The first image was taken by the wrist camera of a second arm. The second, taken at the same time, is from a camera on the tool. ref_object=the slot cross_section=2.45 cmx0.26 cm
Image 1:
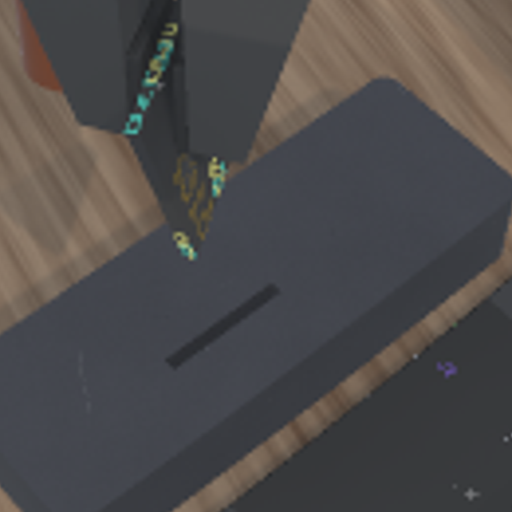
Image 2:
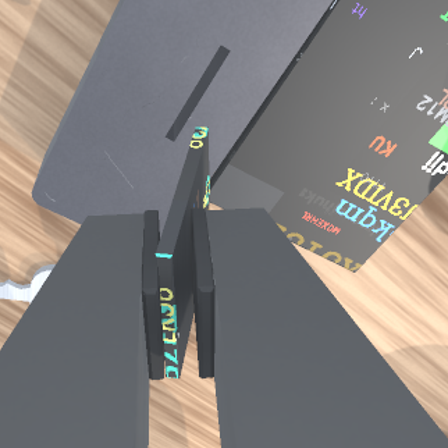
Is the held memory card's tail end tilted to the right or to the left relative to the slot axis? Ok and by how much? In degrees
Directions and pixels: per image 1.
13° left
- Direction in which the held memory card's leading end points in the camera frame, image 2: [0.22, -0.66, 0.72]
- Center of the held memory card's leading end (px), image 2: (203, 188)
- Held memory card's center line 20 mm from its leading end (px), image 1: (180, 113)
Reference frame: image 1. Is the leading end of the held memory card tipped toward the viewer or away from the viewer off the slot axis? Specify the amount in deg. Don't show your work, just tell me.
1° away
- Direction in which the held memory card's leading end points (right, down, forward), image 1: [0.26, 0.61, 0.75]
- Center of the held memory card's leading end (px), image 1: (213, 191)
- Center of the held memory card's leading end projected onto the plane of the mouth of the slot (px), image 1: (216, 331)
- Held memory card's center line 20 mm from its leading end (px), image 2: (183, 264)
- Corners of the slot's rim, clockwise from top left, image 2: (220, 44), (230, 50), (174, 141), (164, 137)
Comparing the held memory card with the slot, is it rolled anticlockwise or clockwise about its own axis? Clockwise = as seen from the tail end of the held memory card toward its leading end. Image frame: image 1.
Anticlockwise
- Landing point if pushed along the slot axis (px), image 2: (192, 102)
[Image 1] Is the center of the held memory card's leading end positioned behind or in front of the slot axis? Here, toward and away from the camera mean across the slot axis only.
In front
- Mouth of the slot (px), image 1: (223, 325)
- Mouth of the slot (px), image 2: (196, 95)
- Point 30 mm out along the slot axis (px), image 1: (222, 226)
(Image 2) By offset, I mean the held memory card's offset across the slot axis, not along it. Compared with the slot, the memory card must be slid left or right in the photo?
Right
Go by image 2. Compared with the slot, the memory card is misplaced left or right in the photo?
Left
